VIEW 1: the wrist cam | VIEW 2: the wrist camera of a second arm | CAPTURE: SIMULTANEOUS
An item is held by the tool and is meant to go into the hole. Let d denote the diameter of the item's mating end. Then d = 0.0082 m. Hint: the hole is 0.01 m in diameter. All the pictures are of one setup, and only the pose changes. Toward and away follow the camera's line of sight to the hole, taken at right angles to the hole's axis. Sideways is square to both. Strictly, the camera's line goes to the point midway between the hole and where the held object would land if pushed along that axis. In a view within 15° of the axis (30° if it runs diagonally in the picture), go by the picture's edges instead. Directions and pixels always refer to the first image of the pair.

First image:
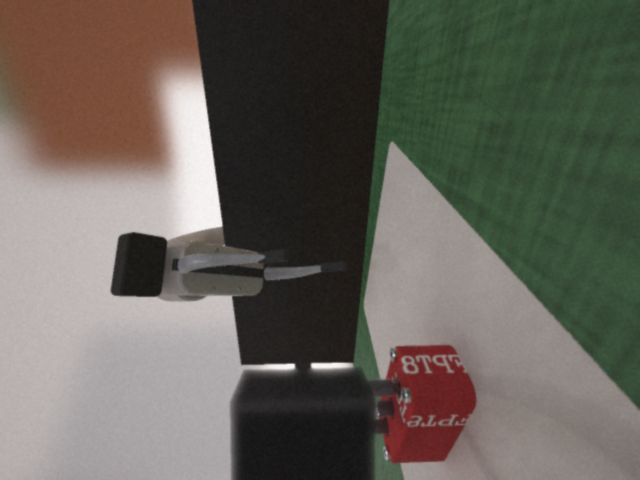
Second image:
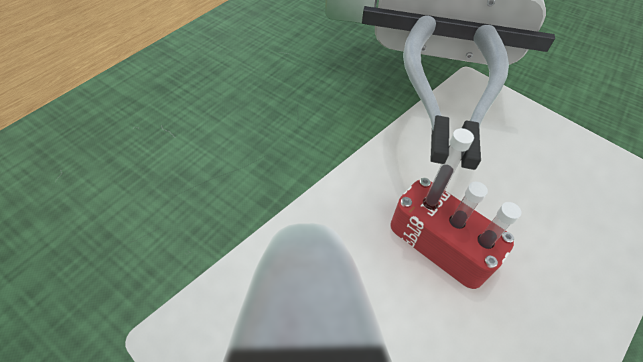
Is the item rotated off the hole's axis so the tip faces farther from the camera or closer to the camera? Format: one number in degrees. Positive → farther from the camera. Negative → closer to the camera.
0
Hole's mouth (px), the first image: (397, 387)
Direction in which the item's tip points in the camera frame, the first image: [1.00, -0.01, 0.04]

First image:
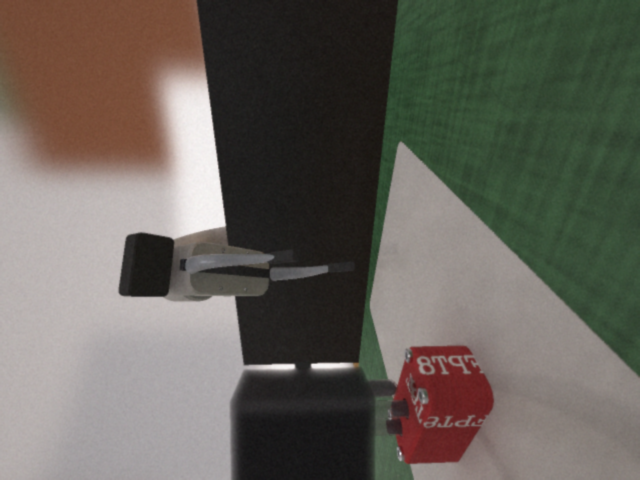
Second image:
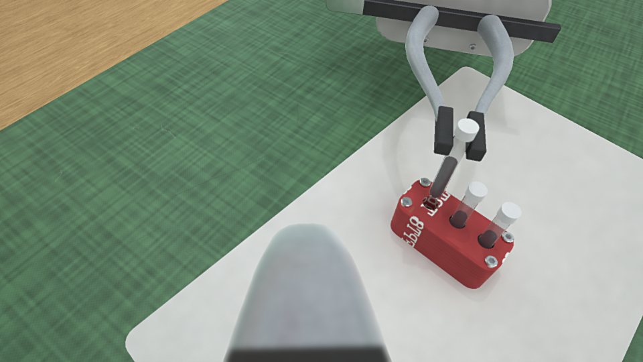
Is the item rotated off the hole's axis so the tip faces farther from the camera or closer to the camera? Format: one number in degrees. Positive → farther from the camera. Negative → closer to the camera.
0
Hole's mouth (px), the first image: (412, 388)
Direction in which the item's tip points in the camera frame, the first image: [1.00, 0.00, 0.03]

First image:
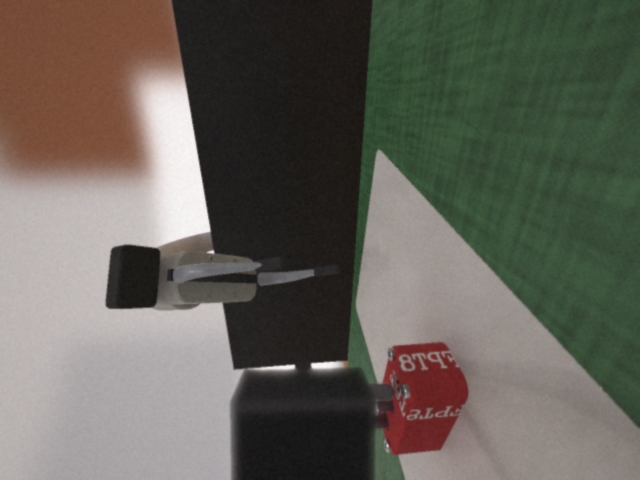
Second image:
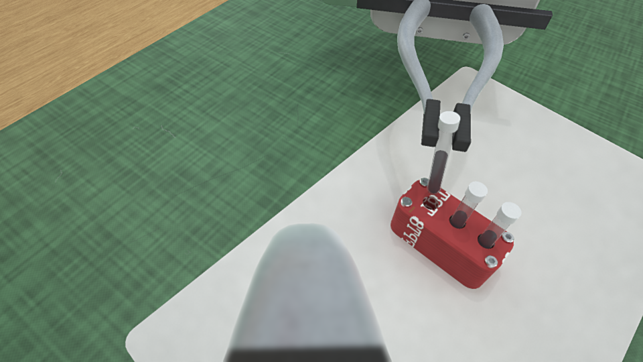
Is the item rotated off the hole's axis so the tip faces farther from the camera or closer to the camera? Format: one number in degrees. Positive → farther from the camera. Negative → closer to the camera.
6
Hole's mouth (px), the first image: (396, 384)
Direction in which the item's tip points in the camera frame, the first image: [0.99, 0.09, 0.13]

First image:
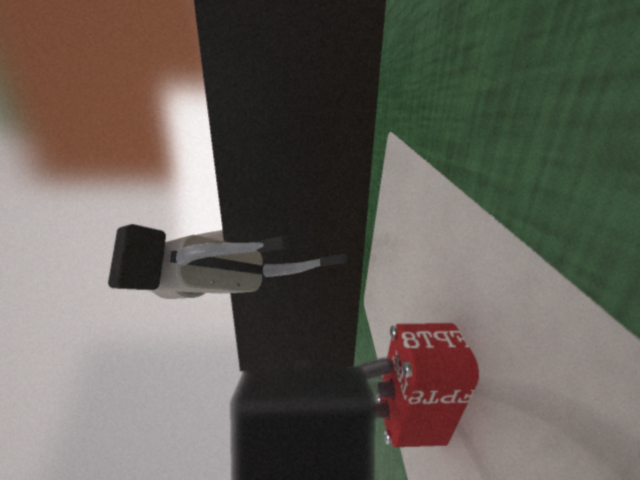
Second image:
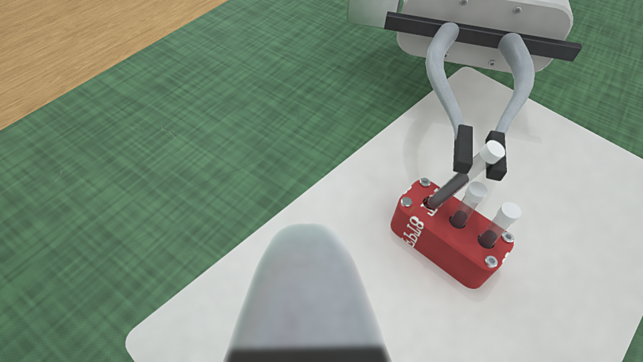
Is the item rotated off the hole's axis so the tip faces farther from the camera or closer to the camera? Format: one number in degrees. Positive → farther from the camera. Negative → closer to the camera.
-7
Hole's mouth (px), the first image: (398, 365)
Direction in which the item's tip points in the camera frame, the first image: [0.96, -0.27, 0.02]

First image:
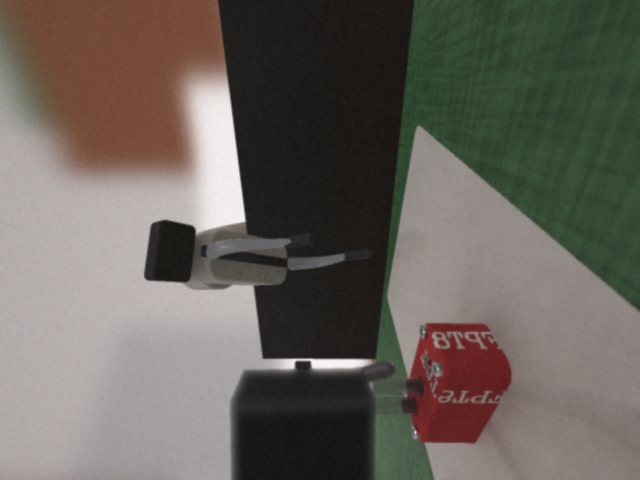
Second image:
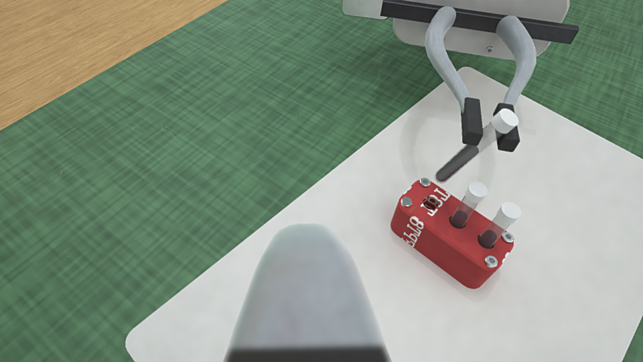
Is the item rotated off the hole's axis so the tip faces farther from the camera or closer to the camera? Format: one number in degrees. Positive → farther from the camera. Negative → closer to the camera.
-10
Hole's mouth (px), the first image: (427, 364)
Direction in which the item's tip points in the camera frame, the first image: [0.96, -0.28, -0.09]

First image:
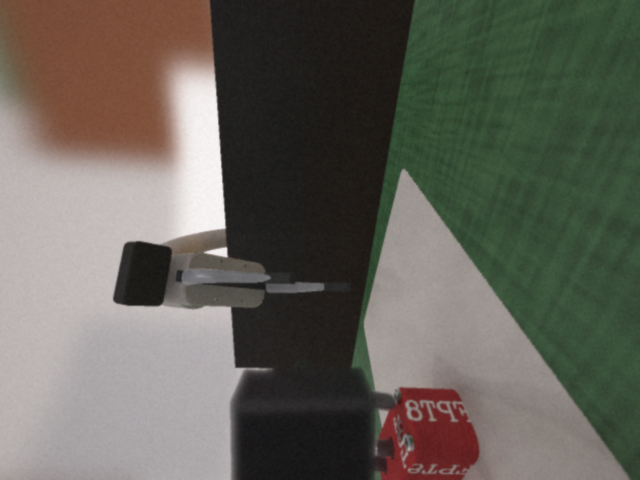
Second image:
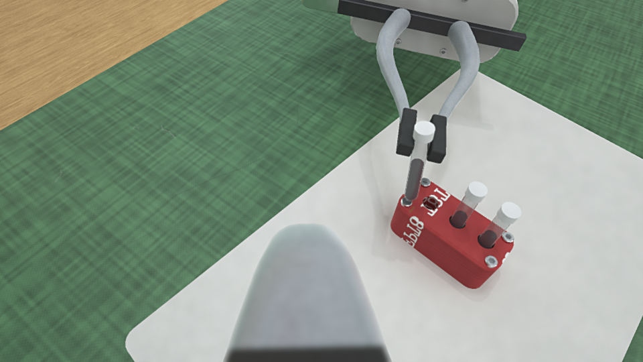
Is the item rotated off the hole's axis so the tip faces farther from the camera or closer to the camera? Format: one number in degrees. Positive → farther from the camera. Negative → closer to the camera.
3
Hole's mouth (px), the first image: (399, 430)
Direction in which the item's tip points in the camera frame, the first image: [0.99, 0.16, 0.04]
